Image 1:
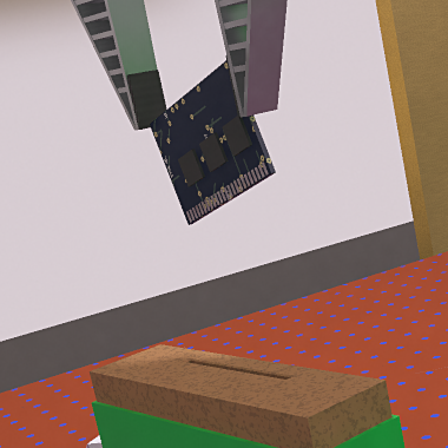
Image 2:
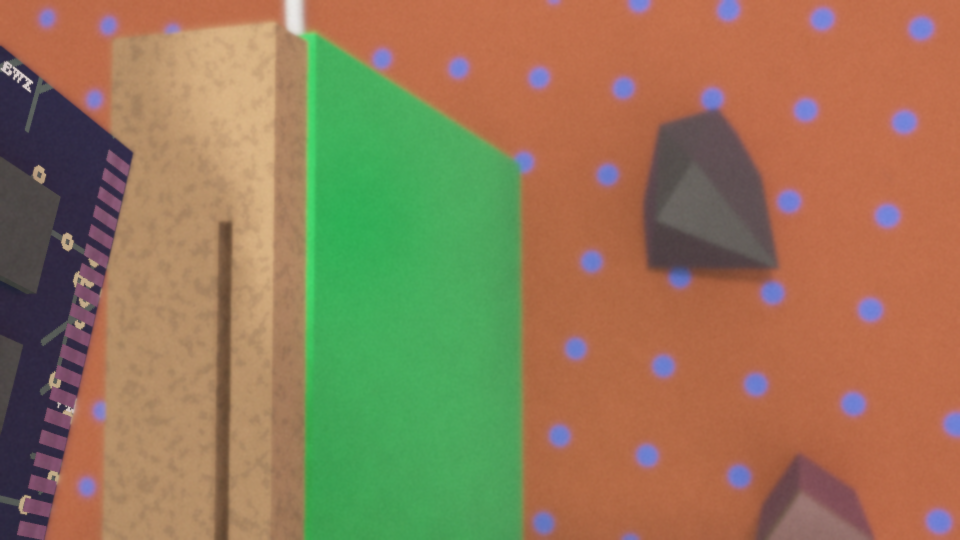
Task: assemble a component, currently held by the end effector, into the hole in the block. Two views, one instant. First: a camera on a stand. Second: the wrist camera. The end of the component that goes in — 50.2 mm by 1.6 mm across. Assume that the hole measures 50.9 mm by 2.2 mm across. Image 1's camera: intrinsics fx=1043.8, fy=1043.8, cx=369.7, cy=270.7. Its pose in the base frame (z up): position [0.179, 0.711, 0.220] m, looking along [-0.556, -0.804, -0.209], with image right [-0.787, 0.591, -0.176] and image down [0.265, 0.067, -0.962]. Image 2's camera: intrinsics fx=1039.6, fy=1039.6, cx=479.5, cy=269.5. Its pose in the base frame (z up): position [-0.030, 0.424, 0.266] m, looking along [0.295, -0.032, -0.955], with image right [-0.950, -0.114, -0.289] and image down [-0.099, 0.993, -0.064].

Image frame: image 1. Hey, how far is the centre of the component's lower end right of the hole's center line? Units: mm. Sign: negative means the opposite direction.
8.6
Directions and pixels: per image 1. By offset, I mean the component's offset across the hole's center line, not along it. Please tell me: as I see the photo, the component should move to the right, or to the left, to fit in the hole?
To the left
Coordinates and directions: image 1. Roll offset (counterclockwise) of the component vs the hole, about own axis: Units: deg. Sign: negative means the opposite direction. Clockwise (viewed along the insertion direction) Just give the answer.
-1
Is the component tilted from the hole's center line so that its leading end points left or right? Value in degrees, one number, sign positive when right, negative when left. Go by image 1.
9
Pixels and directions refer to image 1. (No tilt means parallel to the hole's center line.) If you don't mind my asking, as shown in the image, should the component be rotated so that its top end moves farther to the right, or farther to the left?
Its top end should move 9° farther to the right.
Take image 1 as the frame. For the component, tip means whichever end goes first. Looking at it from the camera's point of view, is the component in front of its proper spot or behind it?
behind
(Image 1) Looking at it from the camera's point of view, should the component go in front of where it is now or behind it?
front
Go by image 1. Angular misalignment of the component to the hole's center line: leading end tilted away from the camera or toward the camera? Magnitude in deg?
toward, 15 degrees
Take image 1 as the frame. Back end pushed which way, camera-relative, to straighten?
Toward the camera.
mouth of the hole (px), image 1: [235, 368]
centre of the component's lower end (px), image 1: [229, 200]
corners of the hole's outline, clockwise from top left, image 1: [184, 361], [190, 359], [292, 376], [286, 379]
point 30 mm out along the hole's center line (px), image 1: [214, 270]
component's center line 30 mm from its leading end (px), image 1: [193, 106]
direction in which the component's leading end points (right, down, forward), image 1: [0.36, 0.93, -0.02]
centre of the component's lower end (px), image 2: [73, 391]
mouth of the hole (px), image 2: [221, 398]
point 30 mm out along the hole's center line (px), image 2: [83, 413]
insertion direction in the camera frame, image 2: [0.29, 0.06, 0.96]
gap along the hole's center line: 48.0 mm
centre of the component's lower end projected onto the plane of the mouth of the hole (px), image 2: [302, 374]
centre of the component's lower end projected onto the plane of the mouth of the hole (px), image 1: [261, 353]
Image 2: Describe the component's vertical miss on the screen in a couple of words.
Too far up
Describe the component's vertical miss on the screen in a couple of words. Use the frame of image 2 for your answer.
Too far up
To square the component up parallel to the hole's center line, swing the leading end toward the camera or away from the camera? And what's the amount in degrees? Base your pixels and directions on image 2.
toward, 2 degrees
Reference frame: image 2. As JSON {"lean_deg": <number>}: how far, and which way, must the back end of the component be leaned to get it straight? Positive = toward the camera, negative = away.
{"lean_deg": -2}
